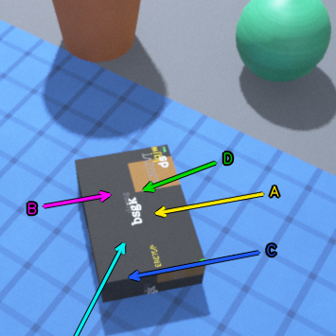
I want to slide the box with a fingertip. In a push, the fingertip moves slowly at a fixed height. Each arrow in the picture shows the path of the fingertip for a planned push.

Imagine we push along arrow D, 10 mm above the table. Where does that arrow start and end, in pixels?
From (214, 163) to (145, 189)

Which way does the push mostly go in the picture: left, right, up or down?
left

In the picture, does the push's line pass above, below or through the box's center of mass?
Above it

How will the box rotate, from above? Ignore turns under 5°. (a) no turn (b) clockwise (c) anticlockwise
c
